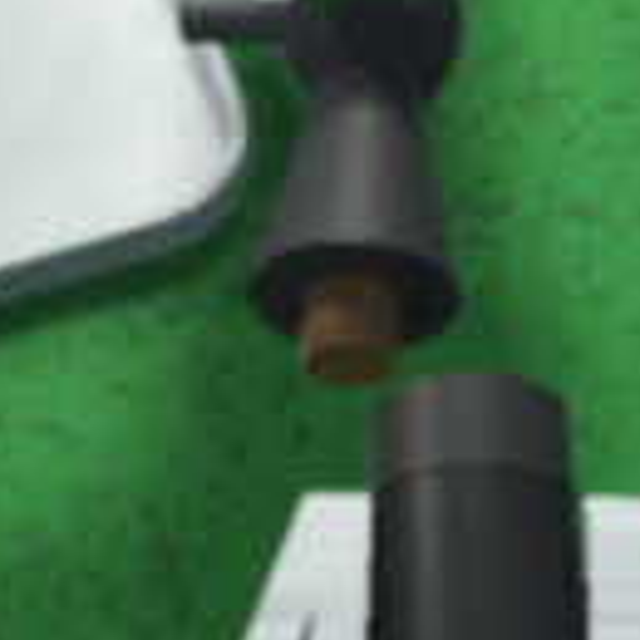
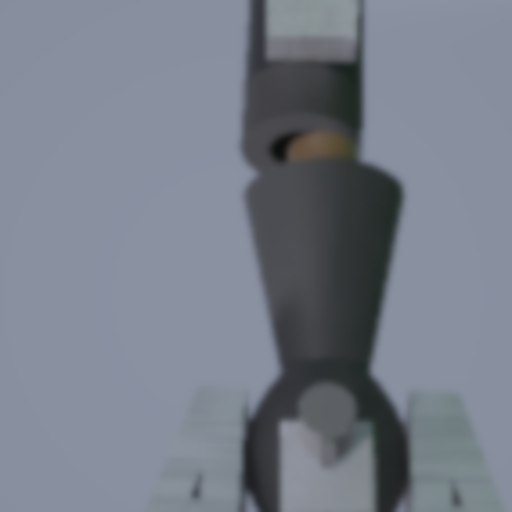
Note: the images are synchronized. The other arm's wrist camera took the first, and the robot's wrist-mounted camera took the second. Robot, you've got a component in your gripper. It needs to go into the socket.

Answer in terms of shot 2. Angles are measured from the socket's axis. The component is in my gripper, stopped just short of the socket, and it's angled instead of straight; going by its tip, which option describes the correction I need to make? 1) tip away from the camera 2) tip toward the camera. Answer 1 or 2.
1
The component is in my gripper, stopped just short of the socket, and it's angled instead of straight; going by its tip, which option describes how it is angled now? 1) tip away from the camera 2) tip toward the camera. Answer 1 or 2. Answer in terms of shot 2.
2
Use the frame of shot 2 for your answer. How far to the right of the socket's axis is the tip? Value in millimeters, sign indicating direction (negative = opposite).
2.4
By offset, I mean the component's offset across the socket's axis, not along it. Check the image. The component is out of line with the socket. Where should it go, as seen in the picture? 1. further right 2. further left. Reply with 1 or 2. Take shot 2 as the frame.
2
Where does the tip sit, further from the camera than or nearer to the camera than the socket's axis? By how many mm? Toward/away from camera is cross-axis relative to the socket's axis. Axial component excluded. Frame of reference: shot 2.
8.5 mm nearer
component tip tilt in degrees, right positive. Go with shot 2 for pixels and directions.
-2
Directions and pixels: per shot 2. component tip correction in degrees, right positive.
2
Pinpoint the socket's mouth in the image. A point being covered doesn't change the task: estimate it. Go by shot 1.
x=467, y=417
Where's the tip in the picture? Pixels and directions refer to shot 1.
x=349, y=366
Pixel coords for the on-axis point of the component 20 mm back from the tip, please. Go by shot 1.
x=364, y=149
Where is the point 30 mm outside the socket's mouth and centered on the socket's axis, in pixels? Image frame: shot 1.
x=451, y=78
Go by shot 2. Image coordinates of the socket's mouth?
x=301, y=150
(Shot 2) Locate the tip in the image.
x=323, y=149
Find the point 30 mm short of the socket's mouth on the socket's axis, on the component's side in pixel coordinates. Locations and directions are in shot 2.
x=293, y=395
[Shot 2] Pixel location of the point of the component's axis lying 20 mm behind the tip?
x=324, y=326
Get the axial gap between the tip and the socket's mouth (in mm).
5.6
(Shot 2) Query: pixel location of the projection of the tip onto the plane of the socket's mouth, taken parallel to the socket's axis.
x=324, y=105
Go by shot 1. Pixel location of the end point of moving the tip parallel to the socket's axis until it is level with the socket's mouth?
x=349, y=435
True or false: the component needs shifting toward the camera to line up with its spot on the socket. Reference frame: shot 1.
True
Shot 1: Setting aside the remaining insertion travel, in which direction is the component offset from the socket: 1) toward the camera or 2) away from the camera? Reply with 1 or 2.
2
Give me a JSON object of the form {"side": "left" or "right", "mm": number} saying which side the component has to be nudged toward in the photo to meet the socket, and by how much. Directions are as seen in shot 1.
{"side": "right", "mm": 8.5}
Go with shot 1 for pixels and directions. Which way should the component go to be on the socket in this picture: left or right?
right
